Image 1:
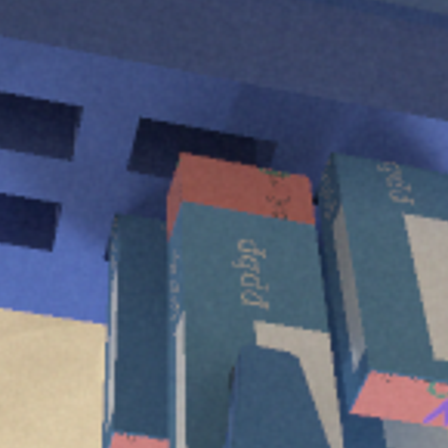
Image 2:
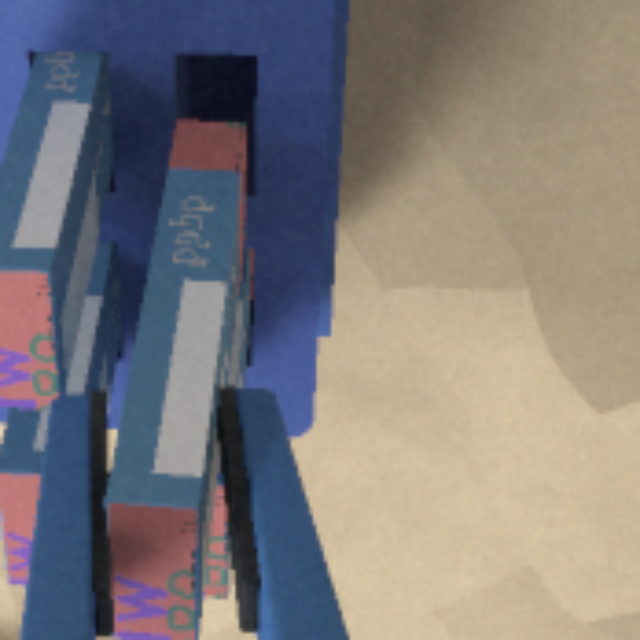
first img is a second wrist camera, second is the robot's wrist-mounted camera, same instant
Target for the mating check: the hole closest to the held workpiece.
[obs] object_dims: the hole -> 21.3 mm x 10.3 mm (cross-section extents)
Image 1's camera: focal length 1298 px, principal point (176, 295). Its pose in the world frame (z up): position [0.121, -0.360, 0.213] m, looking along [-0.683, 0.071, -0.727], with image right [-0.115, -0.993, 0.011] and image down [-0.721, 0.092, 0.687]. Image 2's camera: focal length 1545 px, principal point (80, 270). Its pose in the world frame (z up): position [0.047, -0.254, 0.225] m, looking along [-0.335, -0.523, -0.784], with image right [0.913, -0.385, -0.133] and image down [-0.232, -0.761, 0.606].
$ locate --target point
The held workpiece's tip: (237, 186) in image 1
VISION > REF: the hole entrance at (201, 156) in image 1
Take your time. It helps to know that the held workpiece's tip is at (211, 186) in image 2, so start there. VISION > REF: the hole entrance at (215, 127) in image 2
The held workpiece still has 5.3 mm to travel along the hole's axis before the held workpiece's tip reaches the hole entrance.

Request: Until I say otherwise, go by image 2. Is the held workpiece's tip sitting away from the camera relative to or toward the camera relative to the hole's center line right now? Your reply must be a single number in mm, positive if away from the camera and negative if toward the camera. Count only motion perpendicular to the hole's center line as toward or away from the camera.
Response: +5.5
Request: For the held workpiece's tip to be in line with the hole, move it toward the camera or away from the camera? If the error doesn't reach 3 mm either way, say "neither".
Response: toward
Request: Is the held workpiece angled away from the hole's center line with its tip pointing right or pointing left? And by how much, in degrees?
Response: right, 1.0°
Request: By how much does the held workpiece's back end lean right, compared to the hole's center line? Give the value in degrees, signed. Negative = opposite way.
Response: -1.0
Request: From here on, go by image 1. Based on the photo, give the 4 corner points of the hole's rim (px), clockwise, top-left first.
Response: (139, 116), (278, 142), (259, 194), (125, 171)
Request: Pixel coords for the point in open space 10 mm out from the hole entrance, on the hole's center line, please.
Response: (203, 198)
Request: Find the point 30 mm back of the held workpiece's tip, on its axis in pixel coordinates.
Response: (247, 330)
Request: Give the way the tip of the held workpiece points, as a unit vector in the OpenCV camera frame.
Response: [-0.01, -0.70, 0.71]
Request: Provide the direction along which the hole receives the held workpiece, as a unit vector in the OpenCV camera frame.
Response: [-0.01, -0.69, 0.73]
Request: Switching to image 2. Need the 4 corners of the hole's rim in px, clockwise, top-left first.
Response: (174, 53), (257, 55), (254, 196), (177, 194)
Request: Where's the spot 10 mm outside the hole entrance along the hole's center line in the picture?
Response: (210, 170)
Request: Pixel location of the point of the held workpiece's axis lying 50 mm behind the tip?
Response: (170, 460)
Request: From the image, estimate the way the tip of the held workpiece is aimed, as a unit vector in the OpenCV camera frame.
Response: [0.15, -0.61, 0.78]
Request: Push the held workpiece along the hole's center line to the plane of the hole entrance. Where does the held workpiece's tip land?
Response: (214, 163)
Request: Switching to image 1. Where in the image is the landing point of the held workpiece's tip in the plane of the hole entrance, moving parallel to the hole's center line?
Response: (236, 164)
